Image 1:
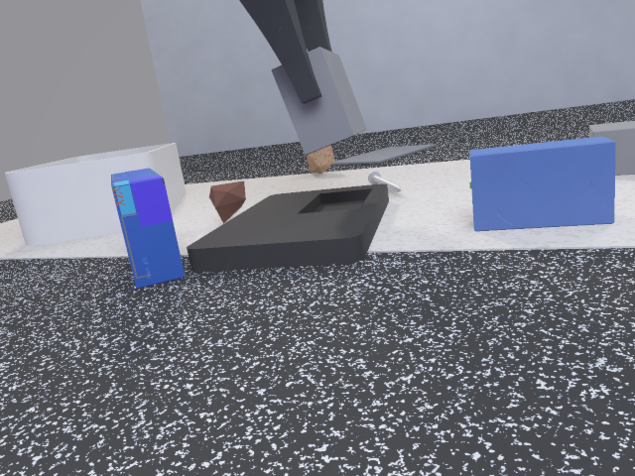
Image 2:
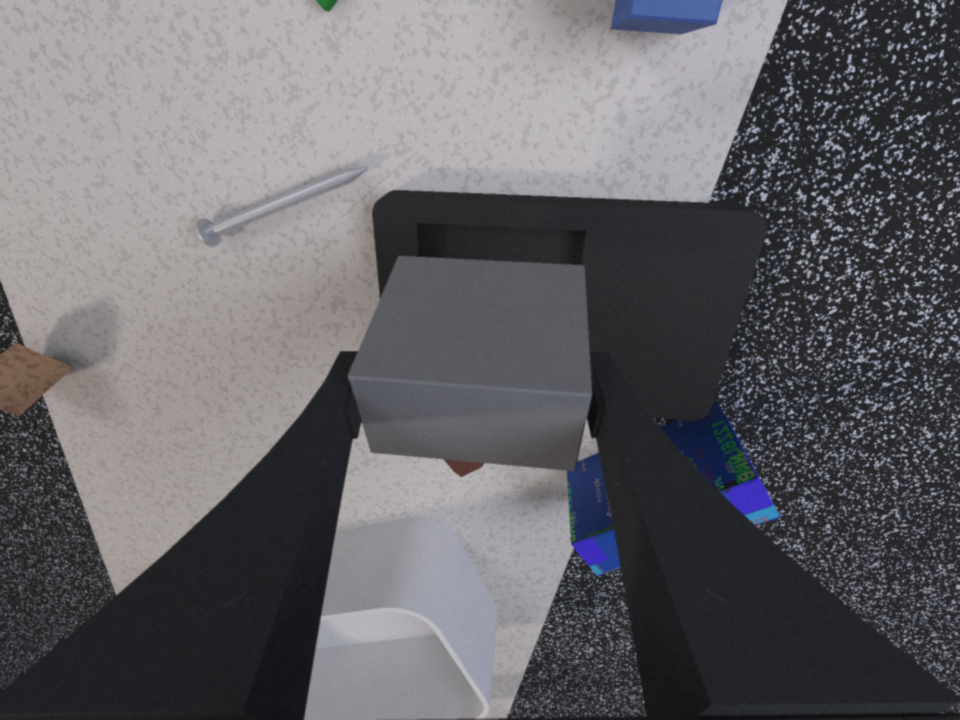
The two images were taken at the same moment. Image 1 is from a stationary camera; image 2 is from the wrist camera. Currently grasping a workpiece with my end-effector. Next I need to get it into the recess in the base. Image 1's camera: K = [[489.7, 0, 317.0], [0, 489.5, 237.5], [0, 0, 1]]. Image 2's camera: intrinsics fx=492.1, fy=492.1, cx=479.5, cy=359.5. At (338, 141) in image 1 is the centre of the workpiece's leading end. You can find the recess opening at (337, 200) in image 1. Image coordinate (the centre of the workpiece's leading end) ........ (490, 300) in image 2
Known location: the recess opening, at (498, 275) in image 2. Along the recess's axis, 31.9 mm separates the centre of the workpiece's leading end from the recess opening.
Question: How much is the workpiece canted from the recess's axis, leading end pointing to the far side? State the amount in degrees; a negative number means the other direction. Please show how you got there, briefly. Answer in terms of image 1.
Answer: If it were straight, the workpiece would be seen about 86° from end-on
It's seen about 89° from end-on
Its rear end leans 89 - 86 = 3° to the far side, so its leading end points to the near side
Answer: -3

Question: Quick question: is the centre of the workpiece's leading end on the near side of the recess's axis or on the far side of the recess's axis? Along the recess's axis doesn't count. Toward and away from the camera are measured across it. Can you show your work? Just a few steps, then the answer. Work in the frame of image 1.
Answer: Image 1: leading end at (338, 141), recess at (337, 200)
Image 2: leading end at (490, 300), recess at (498, 275)
Let g be the gap along the axis, d the offset away from image 1's camera, and s the offset to the right in image 1
s ≈ 4.4 mm
In image 1 it looks 31.2 mm out along the axis: 0.98 g + 0.18 d = 31.2
In image 2 it looks -0.7 mm across the axis (right is positive): -0.93 d - 0.37 s = -0.7
Solving: g = 32.0 mm, d = -1.0 mm
Answer: Near side

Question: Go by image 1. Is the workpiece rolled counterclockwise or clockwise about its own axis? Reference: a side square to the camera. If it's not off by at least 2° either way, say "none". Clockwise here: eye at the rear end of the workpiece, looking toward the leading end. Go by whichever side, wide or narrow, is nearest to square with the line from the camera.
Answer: Clockwise
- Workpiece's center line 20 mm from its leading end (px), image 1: (324, 105)
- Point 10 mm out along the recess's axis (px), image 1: (335, 182)
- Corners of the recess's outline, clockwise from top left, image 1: (296, 214), (319, 193), (372, 188), (359, 208)
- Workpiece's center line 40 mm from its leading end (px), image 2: (471, 413)
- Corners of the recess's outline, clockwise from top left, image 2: (416, 222), (586, 230), (574, 324), (421, 314)
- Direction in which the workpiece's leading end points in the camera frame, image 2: [0.12, -0.70, 0.71]
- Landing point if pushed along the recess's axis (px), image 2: (499, 262)
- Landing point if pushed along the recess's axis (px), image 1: (345, 199)
